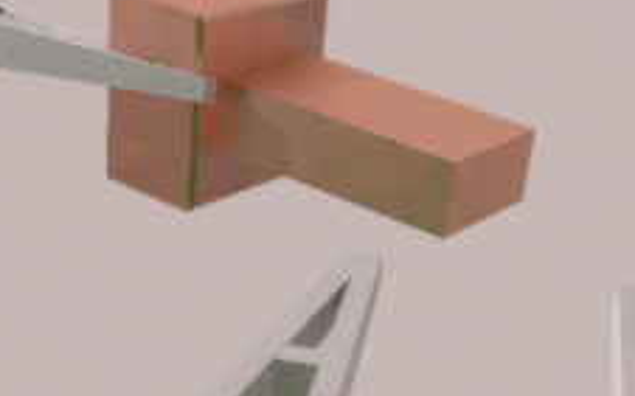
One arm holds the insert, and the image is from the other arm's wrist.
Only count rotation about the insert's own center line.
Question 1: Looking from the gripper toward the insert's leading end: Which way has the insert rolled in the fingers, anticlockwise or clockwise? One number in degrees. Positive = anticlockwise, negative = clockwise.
-19.2

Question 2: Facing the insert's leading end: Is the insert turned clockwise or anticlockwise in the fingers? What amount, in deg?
Anticlockwise, 19.2°
